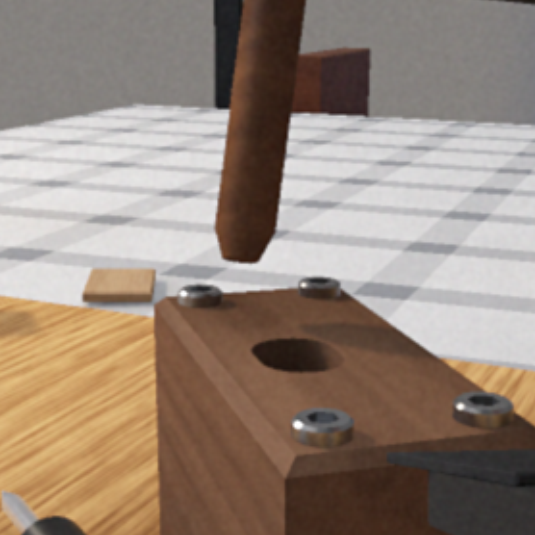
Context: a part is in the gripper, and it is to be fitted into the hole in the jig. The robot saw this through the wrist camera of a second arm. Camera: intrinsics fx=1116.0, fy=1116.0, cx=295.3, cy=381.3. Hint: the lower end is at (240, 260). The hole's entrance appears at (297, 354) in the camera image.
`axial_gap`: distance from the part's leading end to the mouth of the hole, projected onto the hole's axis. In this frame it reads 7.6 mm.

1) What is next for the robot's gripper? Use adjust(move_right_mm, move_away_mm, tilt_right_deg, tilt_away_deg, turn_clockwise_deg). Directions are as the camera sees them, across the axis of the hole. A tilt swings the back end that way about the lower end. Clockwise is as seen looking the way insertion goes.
adjust(7.1, -15.4, -7, -20, -1)
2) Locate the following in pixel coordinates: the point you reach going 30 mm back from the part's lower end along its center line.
(270, 30)
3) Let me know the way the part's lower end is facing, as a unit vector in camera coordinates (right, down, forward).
[-0.13, 0.99, -0.02]
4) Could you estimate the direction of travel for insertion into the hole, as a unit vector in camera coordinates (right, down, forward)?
[-0.01, 0.94, 0.33]
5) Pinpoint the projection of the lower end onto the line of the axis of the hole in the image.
(298, 291)
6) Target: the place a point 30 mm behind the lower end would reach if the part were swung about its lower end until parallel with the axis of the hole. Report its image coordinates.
(240, 15)
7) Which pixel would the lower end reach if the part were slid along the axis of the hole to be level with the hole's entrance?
(240, 317)
